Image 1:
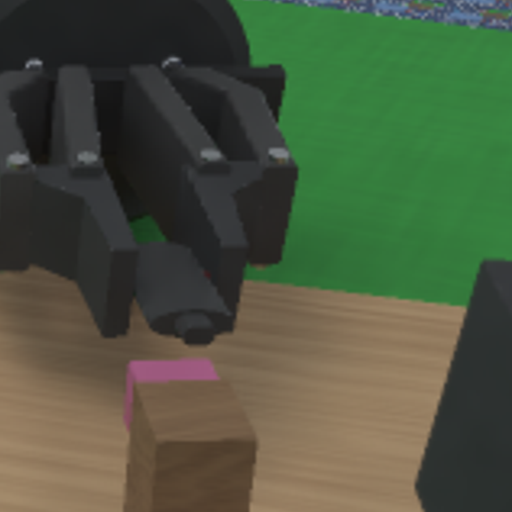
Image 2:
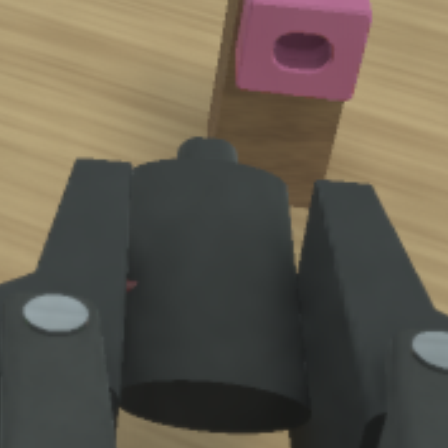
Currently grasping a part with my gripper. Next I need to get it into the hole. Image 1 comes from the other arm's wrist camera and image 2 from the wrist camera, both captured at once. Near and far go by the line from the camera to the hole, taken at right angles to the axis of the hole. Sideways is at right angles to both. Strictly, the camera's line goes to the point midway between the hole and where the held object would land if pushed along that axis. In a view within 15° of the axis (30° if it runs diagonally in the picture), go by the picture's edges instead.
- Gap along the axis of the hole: 22.6 mm
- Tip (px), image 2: (207, 154)
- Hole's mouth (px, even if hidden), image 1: (166, 390)
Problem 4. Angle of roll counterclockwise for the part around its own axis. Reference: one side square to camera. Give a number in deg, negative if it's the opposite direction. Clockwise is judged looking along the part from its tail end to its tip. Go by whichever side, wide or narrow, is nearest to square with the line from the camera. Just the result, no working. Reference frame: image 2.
-8
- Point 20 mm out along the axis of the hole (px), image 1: (144, 338)
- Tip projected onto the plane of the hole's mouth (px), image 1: (228, 394)
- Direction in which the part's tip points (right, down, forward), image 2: [0.09, -0.63, 0.77]
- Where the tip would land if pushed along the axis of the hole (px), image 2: (210, 52)
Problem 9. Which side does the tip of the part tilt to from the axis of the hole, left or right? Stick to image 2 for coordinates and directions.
Left
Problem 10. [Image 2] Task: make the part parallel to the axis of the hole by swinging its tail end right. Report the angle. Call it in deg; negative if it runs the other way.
-2
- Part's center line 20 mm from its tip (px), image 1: (174, 291)
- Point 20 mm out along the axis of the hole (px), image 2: (310, 142)
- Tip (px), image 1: (199, 336)
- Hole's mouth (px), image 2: (302, 53)
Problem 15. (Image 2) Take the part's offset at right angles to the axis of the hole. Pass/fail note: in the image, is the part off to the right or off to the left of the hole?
Off to the left
